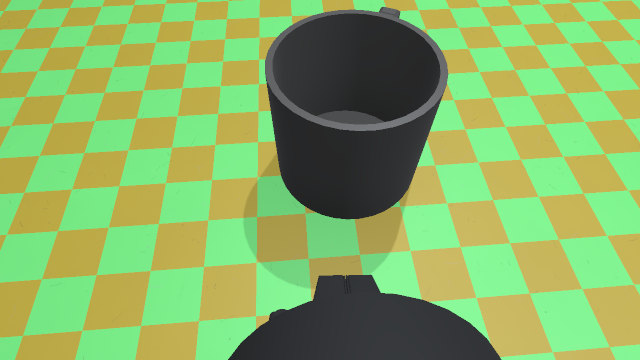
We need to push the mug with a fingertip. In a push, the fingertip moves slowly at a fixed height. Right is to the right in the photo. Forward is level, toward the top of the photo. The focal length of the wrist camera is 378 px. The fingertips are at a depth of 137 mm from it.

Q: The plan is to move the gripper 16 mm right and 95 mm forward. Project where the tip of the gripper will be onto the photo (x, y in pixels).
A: (369, 99)

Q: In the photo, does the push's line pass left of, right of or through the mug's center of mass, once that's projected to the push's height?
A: Right of it

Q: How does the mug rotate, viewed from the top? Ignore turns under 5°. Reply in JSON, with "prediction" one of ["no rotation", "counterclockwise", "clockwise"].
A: {"prediction": "counterclockwise"}

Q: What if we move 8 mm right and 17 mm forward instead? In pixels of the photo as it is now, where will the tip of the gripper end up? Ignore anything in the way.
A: (364, 243)

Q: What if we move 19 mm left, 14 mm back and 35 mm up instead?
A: (281, 296)

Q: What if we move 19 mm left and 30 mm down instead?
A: (297, 309)

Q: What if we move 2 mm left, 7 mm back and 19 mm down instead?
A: (338, 320)
